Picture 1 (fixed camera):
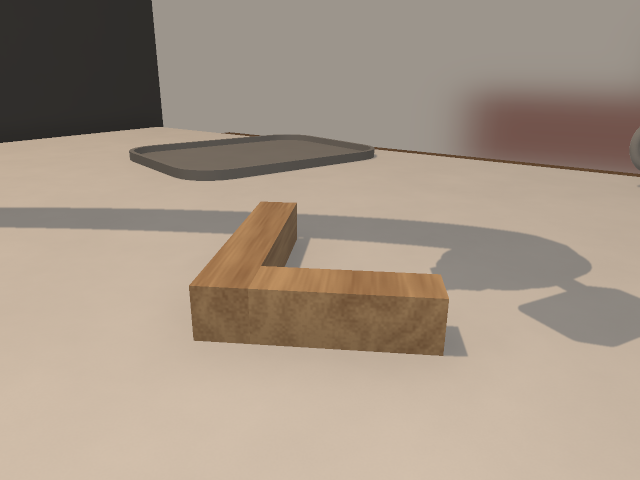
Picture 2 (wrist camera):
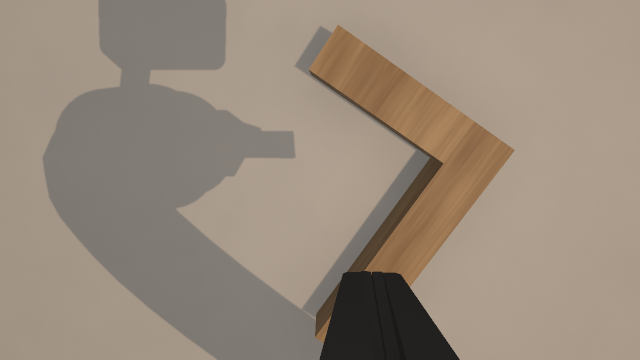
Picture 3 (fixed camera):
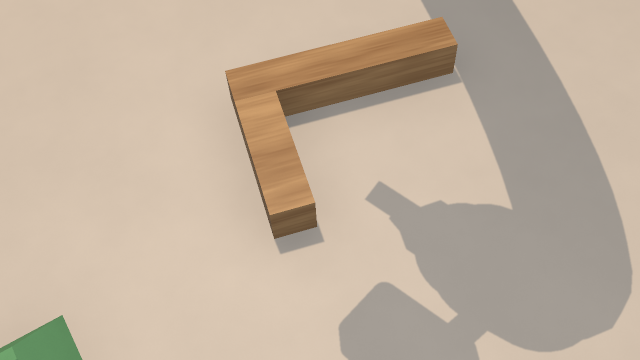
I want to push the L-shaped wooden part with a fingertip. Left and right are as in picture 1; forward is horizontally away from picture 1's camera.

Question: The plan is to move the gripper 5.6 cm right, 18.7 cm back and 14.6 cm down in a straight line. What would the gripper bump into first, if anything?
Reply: Nothing
